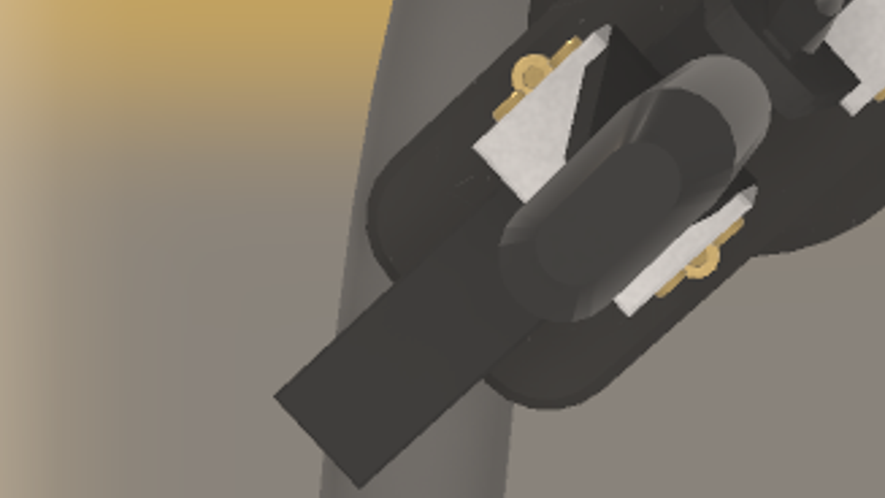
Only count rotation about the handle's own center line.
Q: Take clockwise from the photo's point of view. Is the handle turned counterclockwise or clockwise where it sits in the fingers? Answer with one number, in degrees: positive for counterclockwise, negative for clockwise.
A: 1.6

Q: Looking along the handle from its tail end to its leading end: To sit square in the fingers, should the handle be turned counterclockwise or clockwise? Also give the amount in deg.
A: Counterclockwise, 1.6 deg

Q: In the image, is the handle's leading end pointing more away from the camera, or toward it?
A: Toward
